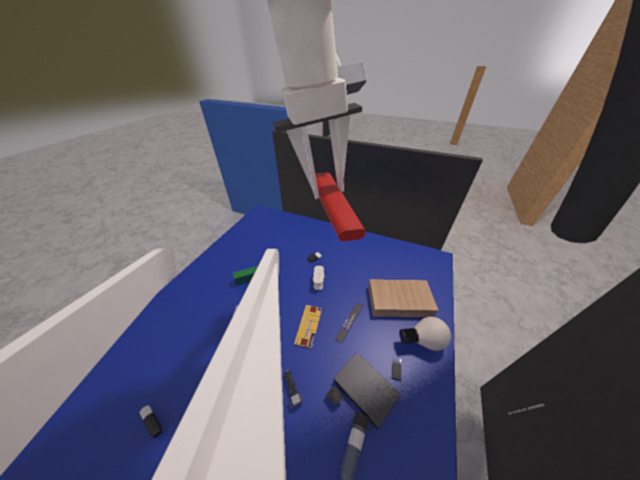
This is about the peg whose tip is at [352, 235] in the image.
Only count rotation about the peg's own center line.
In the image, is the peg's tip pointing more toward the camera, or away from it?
Toward
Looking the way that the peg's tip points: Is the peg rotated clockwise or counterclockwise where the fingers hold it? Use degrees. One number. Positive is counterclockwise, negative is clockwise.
+13.1
